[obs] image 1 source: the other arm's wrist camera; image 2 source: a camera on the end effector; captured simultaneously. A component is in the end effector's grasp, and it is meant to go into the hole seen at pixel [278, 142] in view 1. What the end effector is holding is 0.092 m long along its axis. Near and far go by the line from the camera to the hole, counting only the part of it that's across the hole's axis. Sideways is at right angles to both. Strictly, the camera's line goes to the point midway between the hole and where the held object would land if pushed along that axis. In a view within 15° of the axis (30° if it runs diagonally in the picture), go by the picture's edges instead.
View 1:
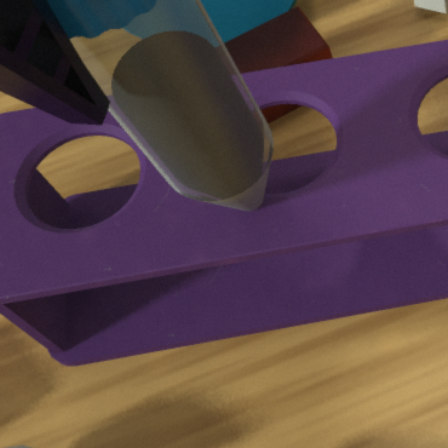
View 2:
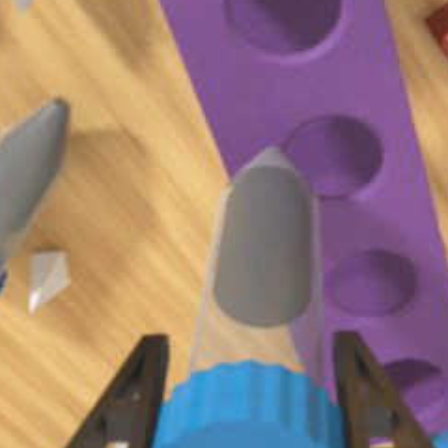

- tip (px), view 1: (250, 199)
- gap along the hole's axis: 0.8 mm
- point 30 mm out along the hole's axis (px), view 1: (244, 65)
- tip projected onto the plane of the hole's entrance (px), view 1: (251, 201)
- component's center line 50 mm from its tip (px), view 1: (168, 78)
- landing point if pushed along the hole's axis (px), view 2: (272, 154)
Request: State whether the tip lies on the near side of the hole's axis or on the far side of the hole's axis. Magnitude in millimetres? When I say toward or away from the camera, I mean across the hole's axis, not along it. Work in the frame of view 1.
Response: near side, 13.2 mm
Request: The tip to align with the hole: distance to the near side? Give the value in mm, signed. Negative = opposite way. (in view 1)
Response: -13.2
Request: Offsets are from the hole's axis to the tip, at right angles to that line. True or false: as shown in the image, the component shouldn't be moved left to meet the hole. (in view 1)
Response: True
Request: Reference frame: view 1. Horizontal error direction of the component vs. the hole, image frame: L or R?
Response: L
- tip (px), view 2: (272, 156)
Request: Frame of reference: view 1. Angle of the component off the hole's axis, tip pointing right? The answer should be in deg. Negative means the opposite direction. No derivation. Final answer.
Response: +3
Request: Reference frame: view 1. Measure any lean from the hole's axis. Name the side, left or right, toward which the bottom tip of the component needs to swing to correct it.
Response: left
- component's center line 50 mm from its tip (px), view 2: (262, 288)
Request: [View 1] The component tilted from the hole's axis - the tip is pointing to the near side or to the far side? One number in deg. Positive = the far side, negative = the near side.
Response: +2
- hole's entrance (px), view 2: (334, 162)
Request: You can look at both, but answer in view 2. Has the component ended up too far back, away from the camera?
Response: No
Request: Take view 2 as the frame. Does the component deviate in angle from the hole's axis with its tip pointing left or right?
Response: right
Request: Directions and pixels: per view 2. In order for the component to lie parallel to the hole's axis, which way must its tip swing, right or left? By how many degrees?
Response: left, 3°
